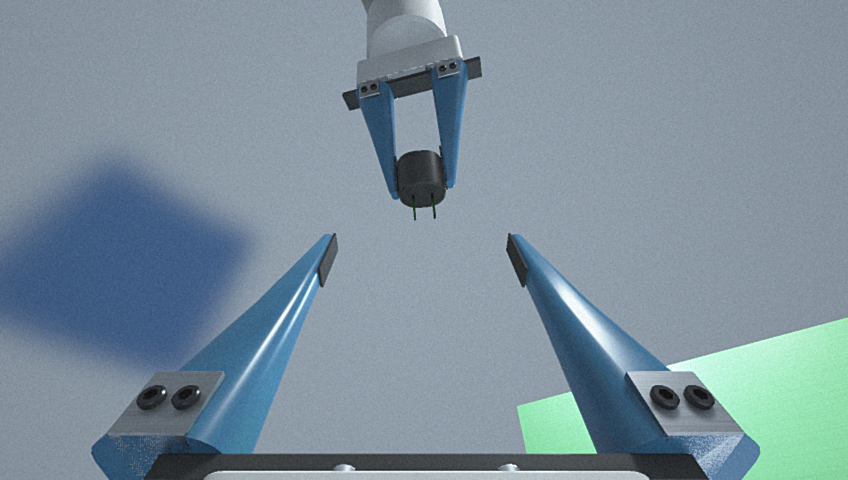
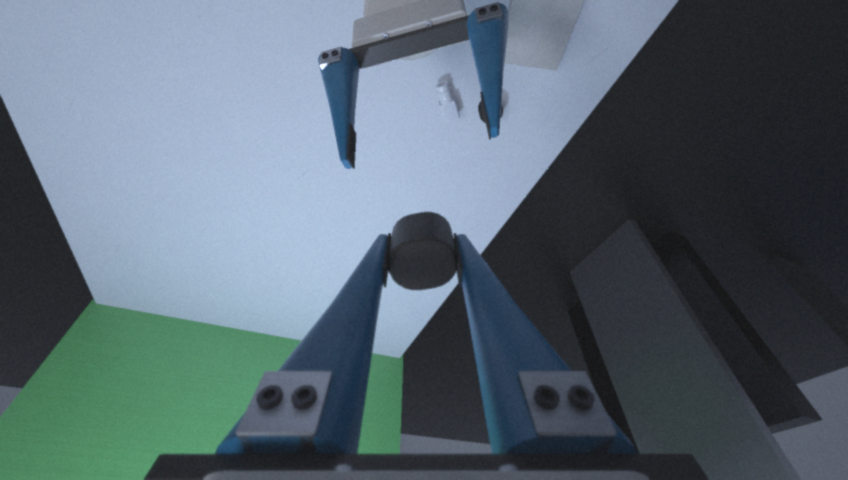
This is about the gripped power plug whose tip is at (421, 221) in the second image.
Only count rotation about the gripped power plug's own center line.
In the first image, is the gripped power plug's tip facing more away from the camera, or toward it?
toward

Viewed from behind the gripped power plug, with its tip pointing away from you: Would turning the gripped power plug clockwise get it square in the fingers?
yes
